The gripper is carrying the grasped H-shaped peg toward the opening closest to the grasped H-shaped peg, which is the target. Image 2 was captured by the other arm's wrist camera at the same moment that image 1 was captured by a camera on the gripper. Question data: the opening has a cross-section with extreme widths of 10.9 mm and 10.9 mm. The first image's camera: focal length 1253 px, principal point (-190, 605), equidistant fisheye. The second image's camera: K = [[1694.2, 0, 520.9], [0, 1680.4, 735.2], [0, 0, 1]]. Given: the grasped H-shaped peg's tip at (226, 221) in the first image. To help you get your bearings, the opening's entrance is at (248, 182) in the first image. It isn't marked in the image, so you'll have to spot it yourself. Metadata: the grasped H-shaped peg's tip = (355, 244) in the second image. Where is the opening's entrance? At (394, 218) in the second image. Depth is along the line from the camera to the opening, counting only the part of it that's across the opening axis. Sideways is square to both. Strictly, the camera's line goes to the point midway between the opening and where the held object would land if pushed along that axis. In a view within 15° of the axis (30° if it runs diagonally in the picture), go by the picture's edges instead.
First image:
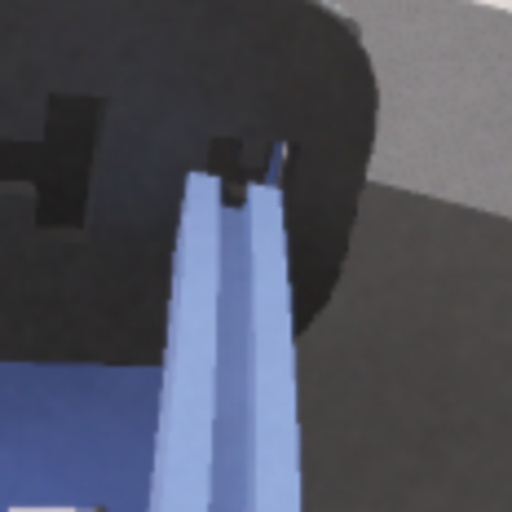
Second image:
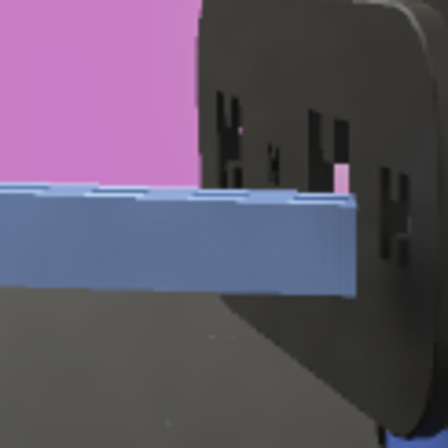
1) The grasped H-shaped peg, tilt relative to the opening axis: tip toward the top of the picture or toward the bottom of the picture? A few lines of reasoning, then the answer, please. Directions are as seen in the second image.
Tip at (355, 244)
30 mm back along its center line: (98, 236)
If it were straight, that would be at (101, 250)
The difference has a component of 13.9 px toward the top of the picture
At about 8.99 px/mm, that's 13.9 / 8.99 = 1.5 mm
Its rear end leans asin(1.5 / 30) = 3° that way, so its tip points toward the bottom of the picture
Answer: Down
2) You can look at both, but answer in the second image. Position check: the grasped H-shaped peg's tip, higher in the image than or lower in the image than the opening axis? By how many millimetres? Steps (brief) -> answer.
Tip at (355, 244), opening at (394, 218)
Gap along the axis ≈ 3.9 mm
Pushed straight in, it lands at (386, 243)
Its miss has a component of 25.1 px toward the bottom of the picture
Scale that way ≈ 8.68 px/mm
Offset = 25.1 / 8.68 = 2.9 mm
Answer: Lower, 2.9 mm
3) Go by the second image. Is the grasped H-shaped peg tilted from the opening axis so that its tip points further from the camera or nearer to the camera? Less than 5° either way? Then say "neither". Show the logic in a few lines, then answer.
If it were straight, the grasped H-shaped peg would be seen about 73° from end-on
It's seen about 88° from end-on
Its rear end leans 88 - 73 = 15° further from the camera, so its tip points nearer to the camera
Answer: Nearer
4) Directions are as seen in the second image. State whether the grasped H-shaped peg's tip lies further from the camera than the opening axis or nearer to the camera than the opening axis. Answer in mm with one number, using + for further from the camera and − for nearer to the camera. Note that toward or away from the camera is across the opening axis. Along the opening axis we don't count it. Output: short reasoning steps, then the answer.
The second image: tip at (355, 244), opening at (394, 218)
The first image: tip at (226, 221), opening at (248, 182)
Let g be the gap along the axis, d the offset away from the second image's camera, and s the offset downward in the second image
s ≈ 2.9 mm
In the second image it looks 4.8 mm out along the axis: 0.95 g + 0.32 d = 4.8
In the first image it looks -4.6 mm across the axis (right is positive): -0.85 d - 0.52 s = -4.6
Solving: g = 3.8 mm, d = 3.6 mm
Answer: +3.6
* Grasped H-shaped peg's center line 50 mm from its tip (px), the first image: (221, 479)
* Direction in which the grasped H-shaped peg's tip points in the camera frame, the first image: [0.28, -0.67, 0.69]
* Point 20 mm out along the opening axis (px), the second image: (227, 221)
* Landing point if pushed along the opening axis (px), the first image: (218, 206)
